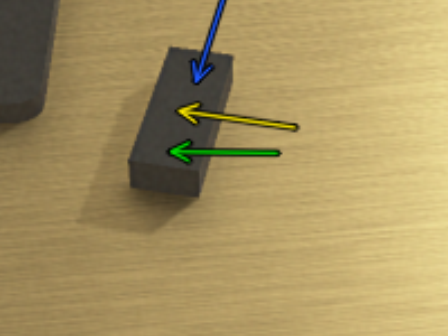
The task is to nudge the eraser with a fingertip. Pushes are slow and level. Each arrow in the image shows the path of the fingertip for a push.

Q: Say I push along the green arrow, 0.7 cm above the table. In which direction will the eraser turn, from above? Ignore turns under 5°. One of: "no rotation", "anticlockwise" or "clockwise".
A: clockwise
